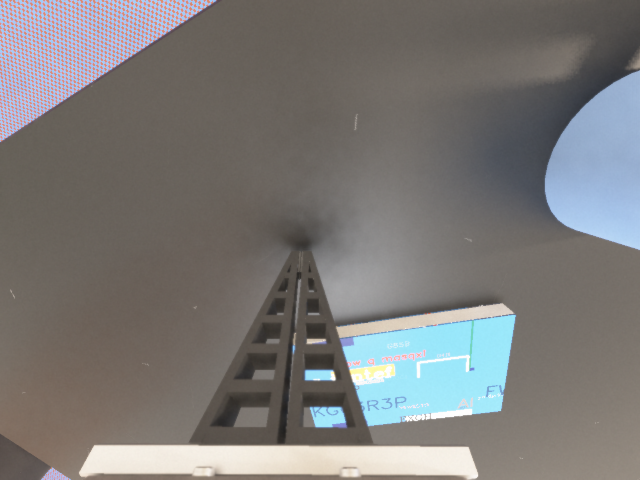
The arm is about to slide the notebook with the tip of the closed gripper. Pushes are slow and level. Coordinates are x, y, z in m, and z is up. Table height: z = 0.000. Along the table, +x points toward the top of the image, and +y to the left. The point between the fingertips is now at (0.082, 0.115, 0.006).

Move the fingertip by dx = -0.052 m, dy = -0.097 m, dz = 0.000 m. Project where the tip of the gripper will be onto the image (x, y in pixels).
(460, 331)

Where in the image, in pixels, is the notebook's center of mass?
(400, 373)

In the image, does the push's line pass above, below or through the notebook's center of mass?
Above it

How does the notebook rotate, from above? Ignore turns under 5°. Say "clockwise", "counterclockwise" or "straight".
clockwise
